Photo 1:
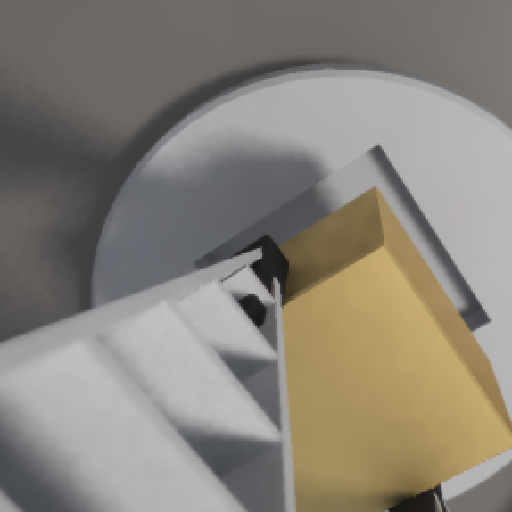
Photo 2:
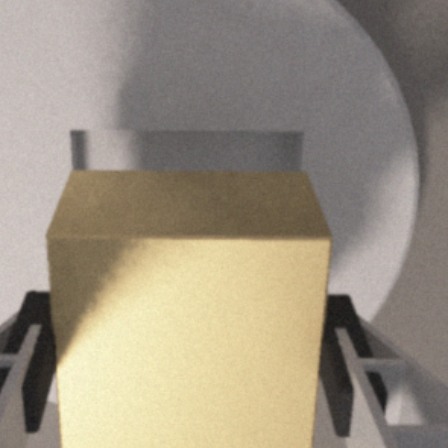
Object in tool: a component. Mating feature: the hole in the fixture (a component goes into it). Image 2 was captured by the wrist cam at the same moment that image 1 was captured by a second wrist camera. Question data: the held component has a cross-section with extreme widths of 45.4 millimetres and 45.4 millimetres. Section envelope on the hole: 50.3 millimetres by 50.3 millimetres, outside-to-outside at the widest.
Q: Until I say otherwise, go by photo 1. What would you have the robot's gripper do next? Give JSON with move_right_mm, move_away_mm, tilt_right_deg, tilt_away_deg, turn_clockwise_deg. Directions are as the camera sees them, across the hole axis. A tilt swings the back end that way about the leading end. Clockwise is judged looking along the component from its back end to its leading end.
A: {"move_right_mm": 0.7, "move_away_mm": 0.1, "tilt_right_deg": 0, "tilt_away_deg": 0, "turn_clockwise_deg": 0}
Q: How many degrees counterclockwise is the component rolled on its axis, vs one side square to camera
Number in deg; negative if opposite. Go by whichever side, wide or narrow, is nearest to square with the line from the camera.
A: +33
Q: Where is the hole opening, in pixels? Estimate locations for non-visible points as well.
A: (344, 292)
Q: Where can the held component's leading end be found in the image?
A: (341, 330)
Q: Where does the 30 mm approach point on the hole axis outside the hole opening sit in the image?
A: (344, 353)
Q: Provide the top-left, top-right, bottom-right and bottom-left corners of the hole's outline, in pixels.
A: (193, 262), (379, 143), (491, 321), (314, 419)
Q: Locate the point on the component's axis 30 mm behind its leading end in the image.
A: (341, 407)
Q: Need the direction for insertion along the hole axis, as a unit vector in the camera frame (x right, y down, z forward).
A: [0.02, -0.42, 0.91]
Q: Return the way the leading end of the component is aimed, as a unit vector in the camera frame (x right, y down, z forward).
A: [0.02, -0.42, 0.91]
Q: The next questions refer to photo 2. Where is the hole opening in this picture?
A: (185, 237)
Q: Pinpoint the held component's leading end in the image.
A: (187, 274)
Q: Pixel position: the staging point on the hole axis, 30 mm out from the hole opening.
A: (185, 300)
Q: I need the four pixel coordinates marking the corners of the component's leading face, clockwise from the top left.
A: (74, 171), (303, 173), (289, 367), (84, 365)
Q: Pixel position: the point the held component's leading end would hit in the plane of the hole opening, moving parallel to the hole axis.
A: (187, 235)
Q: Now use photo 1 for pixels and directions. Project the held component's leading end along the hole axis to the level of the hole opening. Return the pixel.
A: (341, 292)
